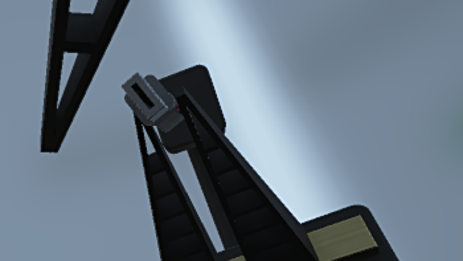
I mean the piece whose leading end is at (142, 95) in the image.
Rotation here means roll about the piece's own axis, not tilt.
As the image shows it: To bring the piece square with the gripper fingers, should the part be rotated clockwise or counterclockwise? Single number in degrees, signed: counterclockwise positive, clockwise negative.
-17

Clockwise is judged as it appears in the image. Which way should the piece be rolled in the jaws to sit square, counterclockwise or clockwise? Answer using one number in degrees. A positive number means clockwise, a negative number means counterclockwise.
17

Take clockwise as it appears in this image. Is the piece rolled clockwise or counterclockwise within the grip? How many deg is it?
Counterclockwise, 17°

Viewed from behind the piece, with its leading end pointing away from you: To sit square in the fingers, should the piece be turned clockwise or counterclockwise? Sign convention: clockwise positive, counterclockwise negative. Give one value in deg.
-17
